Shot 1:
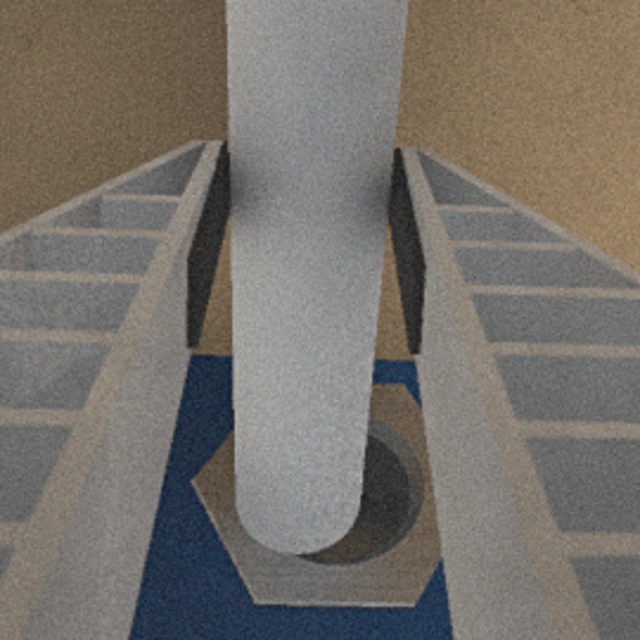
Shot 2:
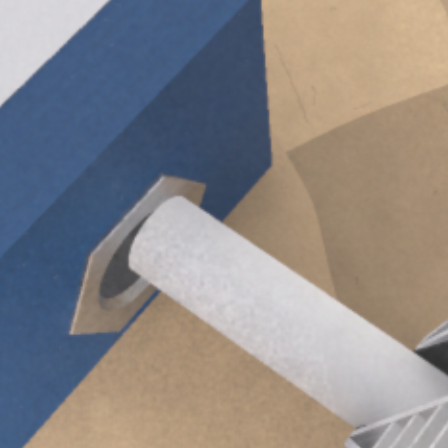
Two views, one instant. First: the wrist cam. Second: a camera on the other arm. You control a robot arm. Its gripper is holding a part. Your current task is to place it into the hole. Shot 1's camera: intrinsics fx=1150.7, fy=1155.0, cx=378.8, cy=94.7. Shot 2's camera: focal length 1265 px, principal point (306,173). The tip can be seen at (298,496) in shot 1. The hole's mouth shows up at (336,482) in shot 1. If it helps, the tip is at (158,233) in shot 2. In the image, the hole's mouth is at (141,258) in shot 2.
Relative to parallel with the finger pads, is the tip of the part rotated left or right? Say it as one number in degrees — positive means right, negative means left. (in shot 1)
0

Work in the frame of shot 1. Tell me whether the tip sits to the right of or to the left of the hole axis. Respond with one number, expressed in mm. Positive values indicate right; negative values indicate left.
-5.7

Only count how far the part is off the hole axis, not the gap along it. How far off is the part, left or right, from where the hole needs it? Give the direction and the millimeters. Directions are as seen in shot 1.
5.7 mm left

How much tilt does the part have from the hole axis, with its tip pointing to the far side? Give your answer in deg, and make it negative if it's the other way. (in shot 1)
0

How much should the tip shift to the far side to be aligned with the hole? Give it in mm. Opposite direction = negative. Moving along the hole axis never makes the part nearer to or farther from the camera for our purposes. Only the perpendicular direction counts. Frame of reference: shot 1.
2.6
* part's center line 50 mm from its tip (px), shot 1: (307,260)
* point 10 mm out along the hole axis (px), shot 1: (339,442)
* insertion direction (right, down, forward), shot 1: [-0.07, 0.79, 0.61]
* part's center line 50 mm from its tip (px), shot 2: (350,366)
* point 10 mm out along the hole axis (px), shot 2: (177,283)
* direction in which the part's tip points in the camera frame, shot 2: [-0.80, -0.51, 0.31]
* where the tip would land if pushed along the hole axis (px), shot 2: (157,233)
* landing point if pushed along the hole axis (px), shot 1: (298,496)

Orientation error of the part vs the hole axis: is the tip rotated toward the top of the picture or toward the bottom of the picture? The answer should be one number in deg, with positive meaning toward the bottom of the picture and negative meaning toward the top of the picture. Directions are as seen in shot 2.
0
